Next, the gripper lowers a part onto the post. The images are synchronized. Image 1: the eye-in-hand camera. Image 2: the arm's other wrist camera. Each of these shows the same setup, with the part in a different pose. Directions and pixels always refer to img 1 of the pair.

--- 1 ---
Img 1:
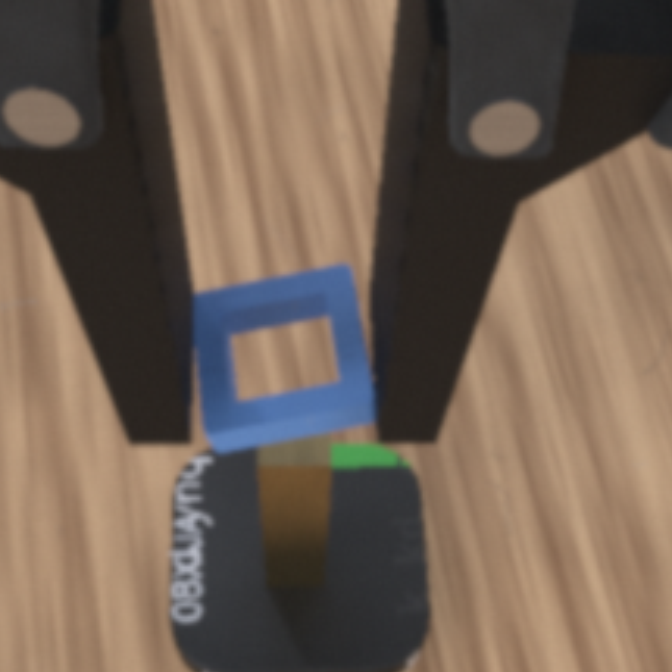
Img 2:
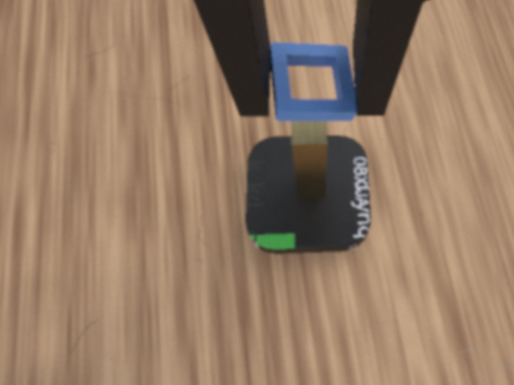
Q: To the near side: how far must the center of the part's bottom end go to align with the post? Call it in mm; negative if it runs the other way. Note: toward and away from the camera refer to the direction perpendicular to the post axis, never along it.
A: -2

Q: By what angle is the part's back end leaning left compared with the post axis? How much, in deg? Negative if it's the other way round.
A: 11
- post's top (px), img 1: (294, 433)
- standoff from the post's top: 17 mm

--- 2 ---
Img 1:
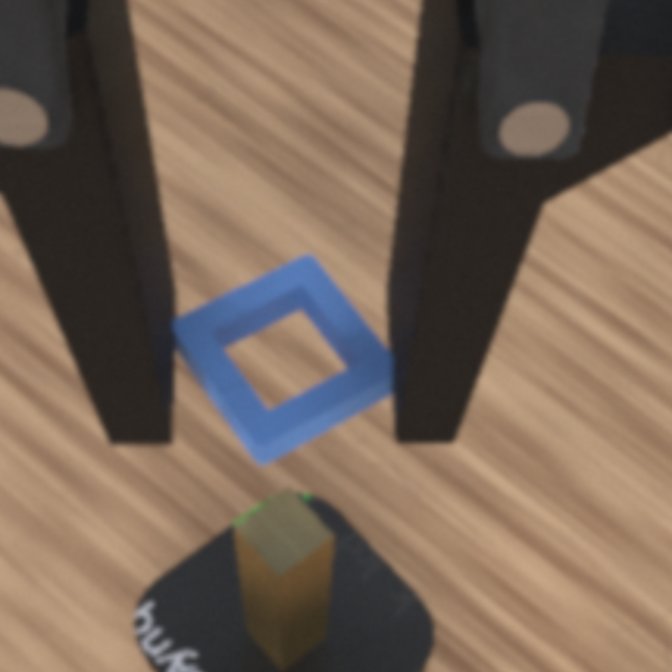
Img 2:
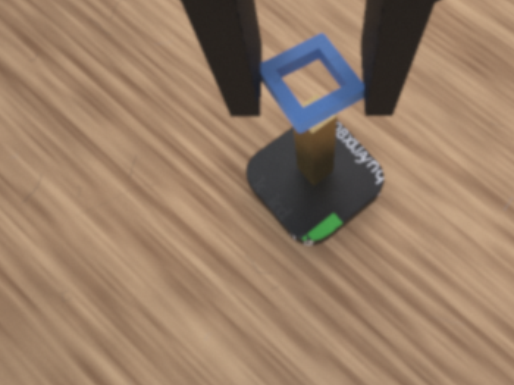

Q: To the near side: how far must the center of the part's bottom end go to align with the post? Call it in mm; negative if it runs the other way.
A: 8

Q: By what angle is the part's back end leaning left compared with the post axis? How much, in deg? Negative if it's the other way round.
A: 0
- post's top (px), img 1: (283, 530)
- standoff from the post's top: 26 mm
